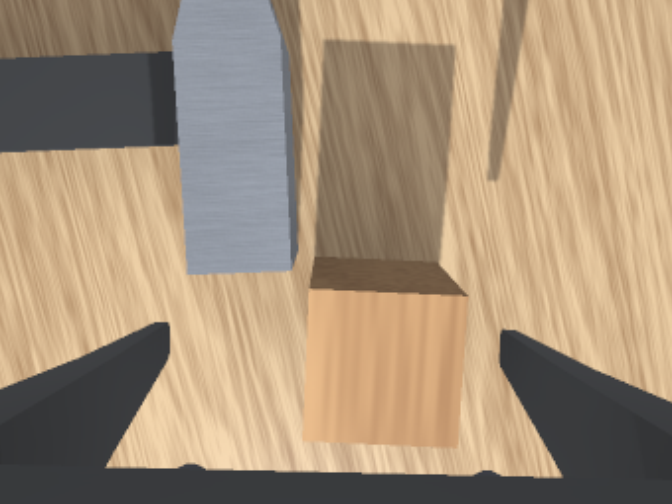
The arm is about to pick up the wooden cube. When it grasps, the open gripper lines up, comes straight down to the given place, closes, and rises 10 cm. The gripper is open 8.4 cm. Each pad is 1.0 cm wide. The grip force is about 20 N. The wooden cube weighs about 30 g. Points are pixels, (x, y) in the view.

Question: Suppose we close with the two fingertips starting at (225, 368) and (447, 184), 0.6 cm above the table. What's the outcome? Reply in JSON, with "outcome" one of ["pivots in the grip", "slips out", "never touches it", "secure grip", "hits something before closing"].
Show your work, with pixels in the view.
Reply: Way in: clear.
The fingers overlap it by 3.1 cm from their tips.
They meet a corner or a slope.
That's too steep for friction to hold.
Answer: {"outcome": "slips out"}
